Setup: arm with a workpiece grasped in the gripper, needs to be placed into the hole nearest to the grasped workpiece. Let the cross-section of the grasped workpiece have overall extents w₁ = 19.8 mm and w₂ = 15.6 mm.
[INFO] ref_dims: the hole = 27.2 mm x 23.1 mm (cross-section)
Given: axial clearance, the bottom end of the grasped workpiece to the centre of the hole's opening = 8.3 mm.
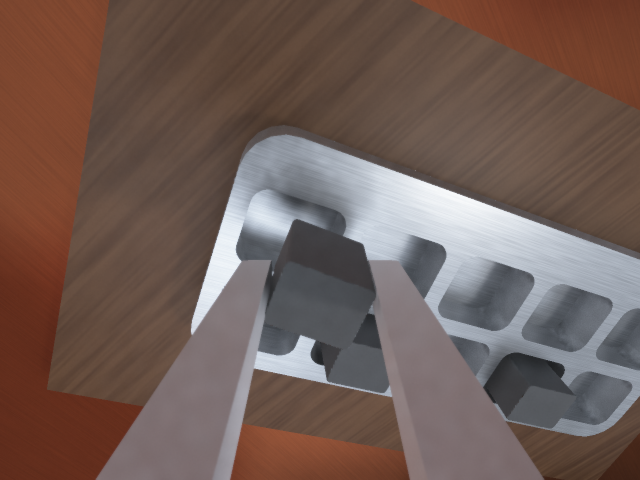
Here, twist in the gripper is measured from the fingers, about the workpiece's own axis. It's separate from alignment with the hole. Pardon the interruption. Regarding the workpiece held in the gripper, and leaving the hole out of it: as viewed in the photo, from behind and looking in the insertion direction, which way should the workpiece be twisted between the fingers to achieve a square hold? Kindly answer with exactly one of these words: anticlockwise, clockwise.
anticlockwise
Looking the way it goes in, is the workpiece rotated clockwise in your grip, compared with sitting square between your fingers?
Yes
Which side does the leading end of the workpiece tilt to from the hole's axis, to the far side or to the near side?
far side
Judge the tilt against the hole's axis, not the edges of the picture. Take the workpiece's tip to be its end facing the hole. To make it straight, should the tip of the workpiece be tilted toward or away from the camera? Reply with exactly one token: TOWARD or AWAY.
TOWARD
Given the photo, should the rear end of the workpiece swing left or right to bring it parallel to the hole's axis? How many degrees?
6° right
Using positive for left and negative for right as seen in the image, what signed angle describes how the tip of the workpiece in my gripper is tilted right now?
-6°
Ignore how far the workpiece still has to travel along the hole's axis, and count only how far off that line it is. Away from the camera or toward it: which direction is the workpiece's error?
Away from the camera.
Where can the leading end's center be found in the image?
(319, 256)
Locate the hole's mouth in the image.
(291, 237)
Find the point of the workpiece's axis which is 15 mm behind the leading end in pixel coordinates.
(318, 284)
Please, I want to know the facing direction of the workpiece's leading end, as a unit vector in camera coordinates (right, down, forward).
[0.00, -0.38, 0.92]
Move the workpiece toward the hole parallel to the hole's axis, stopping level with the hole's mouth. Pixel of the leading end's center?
(315, 243)
